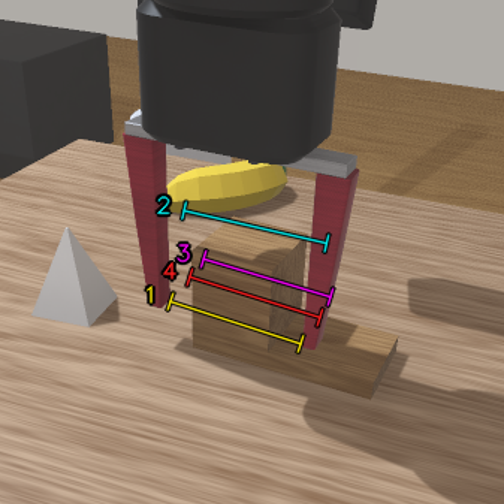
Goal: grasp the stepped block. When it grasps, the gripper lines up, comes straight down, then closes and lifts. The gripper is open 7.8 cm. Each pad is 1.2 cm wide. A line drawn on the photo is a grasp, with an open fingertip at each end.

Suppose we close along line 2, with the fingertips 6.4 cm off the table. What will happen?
The fingers miss it, and close on air.
